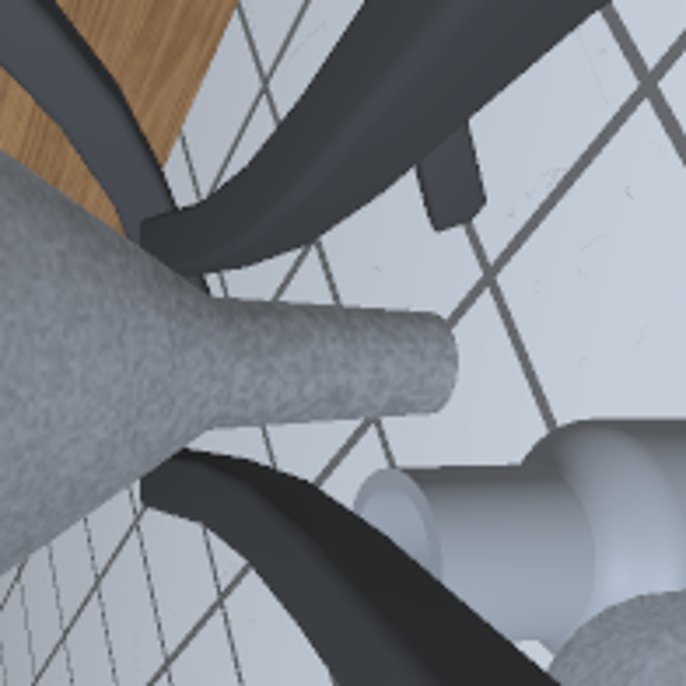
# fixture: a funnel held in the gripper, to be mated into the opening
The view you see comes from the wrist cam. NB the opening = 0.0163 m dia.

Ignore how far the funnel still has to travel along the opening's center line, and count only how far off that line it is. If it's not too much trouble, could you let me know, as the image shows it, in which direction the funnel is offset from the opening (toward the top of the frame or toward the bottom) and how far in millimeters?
Toward the top of the frame, 21.6 mm
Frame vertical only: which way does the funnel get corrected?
Toward the bottom
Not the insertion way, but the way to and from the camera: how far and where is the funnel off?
10.4 mm too close to the camera
